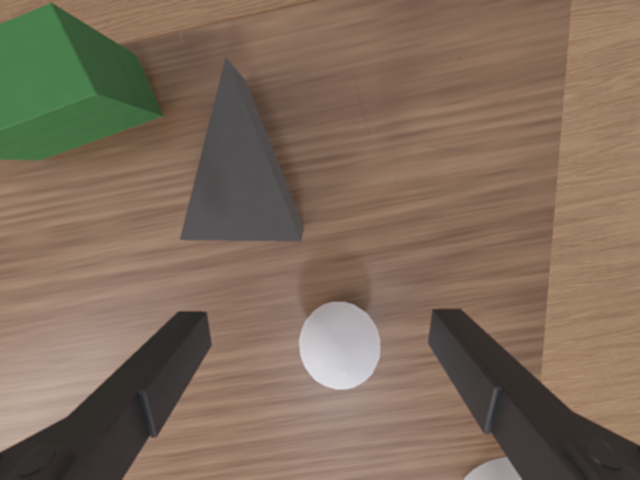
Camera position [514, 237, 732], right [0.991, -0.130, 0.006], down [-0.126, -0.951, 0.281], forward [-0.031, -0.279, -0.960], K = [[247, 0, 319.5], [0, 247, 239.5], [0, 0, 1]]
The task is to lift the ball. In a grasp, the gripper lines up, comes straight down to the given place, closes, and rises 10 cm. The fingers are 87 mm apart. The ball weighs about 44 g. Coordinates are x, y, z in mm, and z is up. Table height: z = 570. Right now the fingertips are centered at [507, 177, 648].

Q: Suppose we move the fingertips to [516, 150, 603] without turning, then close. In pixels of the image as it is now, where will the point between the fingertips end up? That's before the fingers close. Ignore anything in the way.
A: [340, 317]

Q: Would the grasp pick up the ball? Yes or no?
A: No
